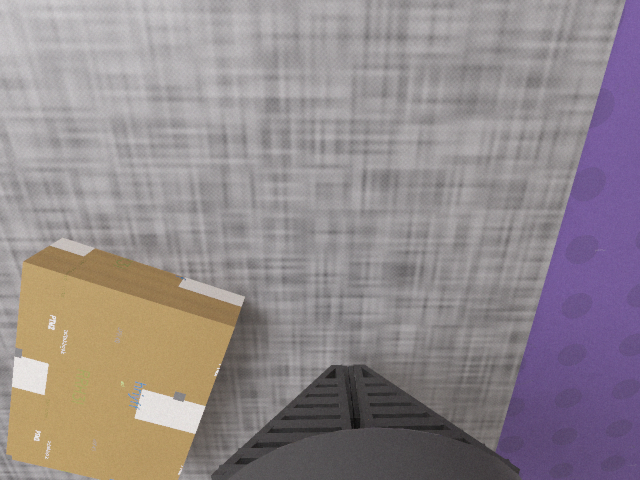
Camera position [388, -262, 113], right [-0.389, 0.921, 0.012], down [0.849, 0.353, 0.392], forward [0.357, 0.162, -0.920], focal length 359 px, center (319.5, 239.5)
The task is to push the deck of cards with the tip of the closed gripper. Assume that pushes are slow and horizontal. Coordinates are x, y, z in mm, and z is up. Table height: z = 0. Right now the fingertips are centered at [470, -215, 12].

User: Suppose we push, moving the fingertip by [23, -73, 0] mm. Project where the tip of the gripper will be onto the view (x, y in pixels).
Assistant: [131, 356]

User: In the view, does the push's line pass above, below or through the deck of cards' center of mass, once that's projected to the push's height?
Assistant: Above it

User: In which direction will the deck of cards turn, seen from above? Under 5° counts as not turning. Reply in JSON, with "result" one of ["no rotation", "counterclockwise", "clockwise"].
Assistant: {"result": "counterclockwise"}

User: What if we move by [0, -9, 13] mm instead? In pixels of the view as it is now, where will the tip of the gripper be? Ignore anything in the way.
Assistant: [326, 392]

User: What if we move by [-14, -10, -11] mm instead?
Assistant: [335, 313]

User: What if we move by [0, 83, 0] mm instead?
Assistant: [537, 432]

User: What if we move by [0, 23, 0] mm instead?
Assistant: [405, 389]

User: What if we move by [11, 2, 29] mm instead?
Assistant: [345, 469]
